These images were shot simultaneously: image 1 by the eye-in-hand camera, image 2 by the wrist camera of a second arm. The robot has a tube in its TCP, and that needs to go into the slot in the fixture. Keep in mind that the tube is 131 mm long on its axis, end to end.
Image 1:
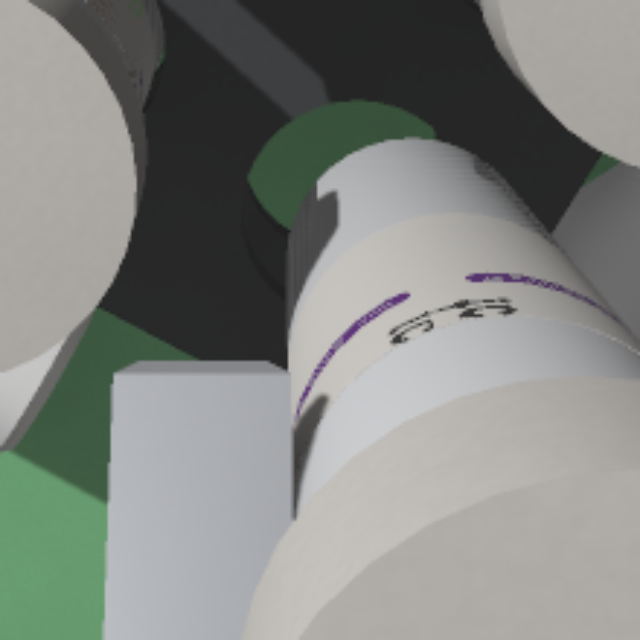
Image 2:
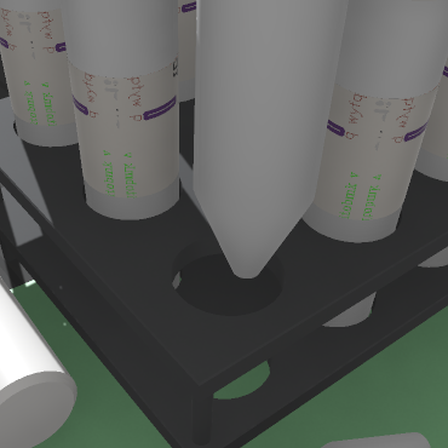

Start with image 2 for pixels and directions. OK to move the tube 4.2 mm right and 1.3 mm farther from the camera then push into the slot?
No. That move goes the wrong way. Tilt the tube's back end 4° closer to the camera, pivoting on its leading end. Shift the tube 4.2 mm left and 1.3 mm farther from the camera. Then push it straight in.
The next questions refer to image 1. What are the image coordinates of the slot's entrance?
(355, 214)
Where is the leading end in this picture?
(395, 220)
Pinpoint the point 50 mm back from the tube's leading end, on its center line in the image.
(433, 326)
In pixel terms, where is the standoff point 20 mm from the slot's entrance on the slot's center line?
(367, 259)
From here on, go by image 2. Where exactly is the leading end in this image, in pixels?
(246, 269)
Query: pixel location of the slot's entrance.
(227, 273)
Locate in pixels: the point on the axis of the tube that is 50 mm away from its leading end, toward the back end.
(265, 60)
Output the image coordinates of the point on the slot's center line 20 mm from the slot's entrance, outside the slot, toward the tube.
(232, 206)
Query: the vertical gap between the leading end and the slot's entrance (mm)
2.9 mm
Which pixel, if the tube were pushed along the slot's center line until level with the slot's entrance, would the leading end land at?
(245, 278)
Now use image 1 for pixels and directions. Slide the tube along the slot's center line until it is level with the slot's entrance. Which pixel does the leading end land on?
(392, 214)
